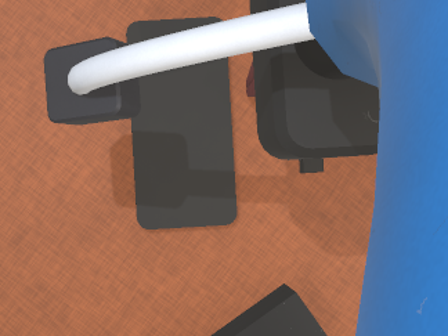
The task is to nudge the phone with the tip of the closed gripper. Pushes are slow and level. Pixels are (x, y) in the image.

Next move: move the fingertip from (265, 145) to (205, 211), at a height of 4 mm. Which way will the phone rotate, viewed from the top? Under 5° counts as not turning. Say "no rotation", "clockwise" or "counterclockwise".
clockwise
